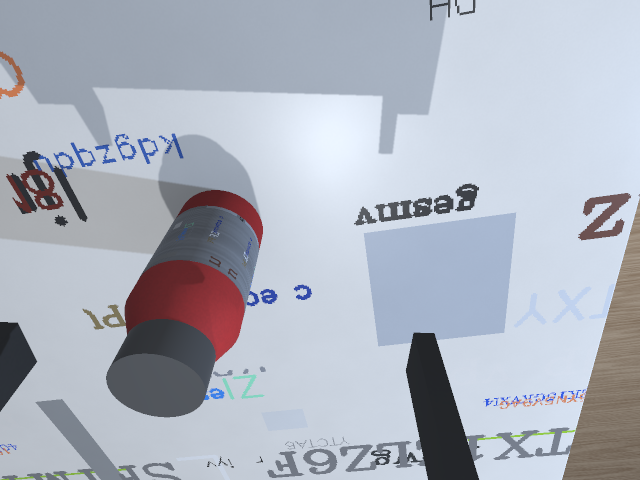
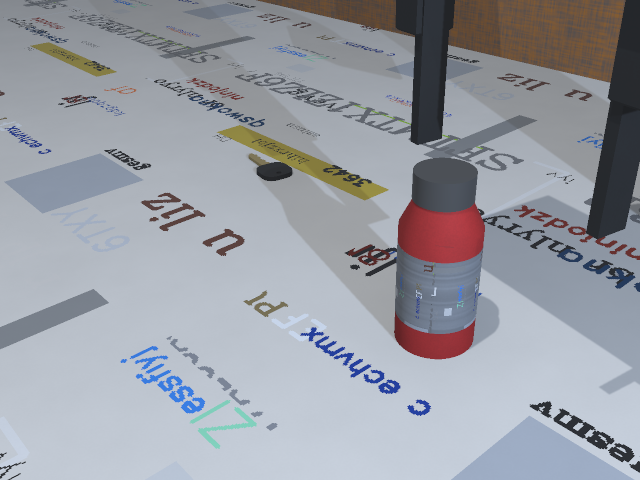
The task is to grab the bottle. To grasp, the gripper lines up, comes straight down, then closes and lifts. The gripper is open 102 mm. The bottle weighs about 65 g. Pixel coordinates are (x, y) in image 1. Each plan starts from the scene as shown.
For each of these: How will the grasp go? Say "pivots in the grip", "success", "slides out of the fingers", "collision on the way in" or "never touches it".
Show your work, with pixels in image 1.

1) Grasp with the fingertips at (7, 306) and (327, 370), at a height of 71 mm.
Way in: clear.
The fingers overlap it by 18 mm from their tips.
Width at the pads: 29 mm
Once gripped, the pads press on it about 25° from head-on.
Weight: about 65 g
Center of mass: (199, 281), 1 mm horizontally from the middle of where it's gripped
The pads can hold that.
Answer: success

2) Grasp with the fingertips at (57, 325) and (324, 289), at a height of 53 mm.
Way in: clear.
The fingers overlap it by 36 mm from their tips.
Width at the pads: 38 mm
Once gripped, the pads press on it head-on.
Weight: about 65 g
Center of mass: (199, 281), 2 mm horizontally from the middle of where it's gripped
The pads can hold that.
Answer: success
